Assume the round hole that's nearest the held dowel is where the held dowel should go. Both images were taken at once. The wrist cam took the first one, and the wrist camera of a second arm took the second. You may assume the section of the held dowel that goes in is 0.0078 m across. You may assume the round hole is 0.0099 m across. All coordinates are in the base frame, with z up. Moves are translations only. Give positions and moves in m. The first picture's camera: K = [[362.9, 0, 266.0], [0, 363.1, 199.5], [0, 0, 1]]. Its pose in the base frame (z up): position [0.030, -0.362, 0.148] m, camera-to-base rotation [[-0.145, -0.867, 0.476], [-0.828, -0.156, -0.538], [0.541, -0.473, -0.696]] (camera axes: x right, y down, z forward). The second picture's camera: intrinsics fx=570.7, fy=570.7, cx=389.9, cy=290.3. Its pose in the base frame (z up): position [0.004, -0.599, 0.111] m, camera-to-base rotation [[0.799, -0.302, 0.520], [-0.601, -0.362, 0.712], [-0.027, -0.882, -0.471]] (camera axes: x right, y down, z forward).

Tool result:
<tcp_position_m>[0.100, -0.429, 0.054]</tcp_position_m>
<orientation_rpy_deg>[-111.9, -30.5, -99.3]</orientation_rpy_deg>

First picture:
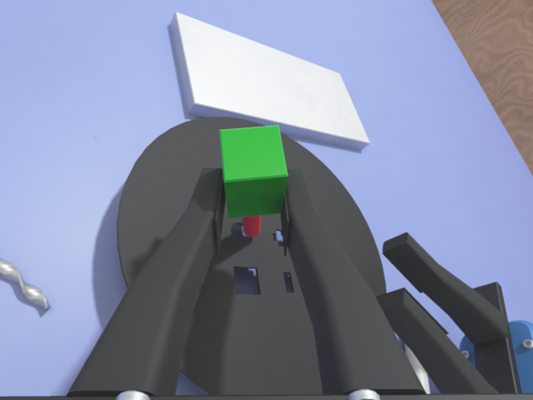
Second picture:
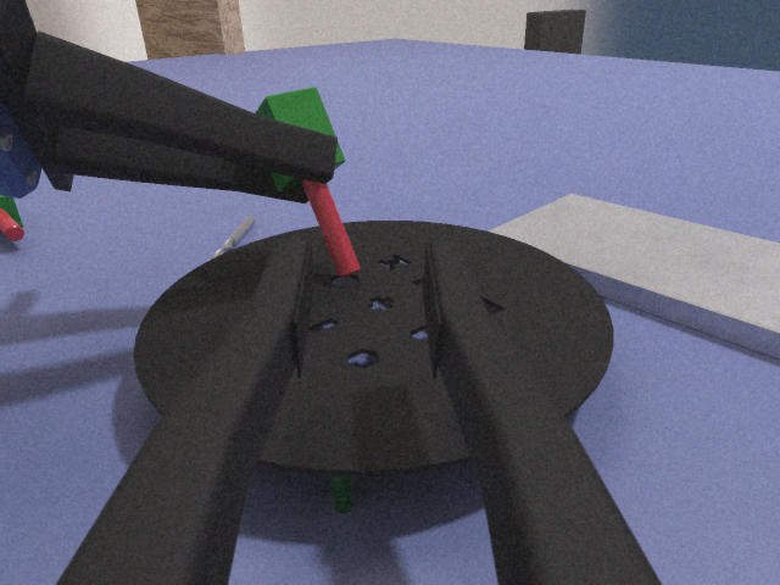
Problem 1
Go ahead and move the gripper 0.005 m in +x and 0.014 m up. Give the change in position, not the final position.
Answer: [0.005, 0.000, 0.014]

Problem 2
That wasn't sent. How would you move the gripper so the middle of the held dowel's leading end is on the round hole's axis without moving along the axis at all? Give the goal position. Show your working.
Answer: Now at [0.100, -0.429, 0.054]
Move by [-0.001, 0.004, 0.000]
x: 0.100 - 0.001 = 0.099
y: -0.429 + 0.004 = -0.425
z: 0.054 + 0.000 = 0.054
Answer: [0.099, -0.425, 0.054]
